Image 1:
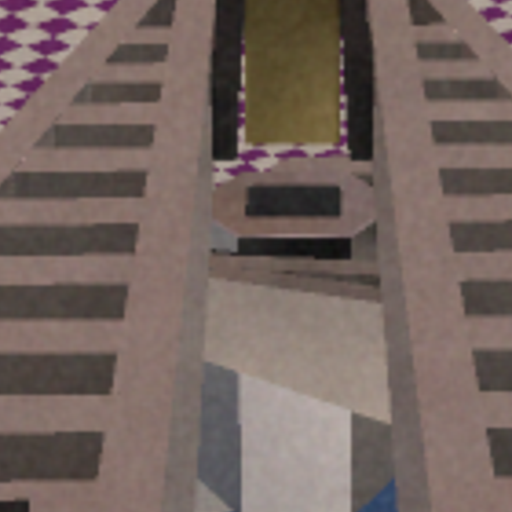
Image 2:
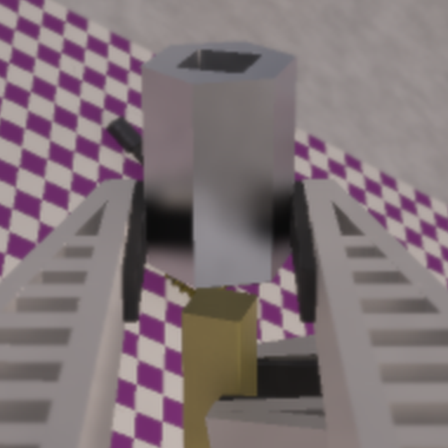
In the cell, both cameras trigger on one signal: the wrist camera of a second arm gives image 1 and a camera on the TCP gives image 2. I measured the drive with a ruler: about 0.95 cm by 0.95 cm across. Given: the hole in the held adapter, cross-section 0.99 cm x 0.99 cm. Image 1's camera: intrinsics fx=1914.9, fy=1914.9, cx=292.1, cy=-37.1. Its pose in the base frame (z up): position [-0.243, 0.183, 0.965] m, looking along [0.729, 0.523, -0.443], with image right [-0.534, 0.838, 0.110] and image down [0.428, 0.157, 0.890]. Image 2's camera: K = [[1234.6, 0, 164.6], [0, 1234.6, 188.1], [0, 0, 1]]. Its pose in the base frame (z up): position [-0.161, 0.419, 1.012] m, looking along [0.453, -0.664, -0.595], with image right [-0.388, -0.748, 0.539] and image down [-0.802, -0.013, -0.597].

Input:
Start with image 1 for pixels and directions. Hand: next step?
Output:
It's lined up and straight, so slide it straight on.
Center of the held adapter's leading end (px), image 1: (293, 201)
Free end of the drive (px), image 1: (292, 130)
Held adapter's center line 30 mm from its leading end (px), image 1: (296, 466)
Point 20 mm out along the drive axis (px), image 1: (294, 312)
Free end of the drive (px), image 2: (219, 303)
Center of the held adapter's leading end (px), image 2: (219, 258)
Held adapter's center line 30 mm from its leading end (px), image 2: (219, 65)
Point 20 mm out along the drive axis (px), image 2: (219, 181)
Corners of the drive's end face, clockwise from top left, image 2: (201, 285), (259, 294), (239, 322), (179, 312)
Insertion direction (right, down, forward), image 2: [0.02, 0.93, 0.38]
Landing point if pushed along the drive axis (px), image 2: (220, 303)
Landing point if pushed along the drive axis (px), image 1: (293, 130)
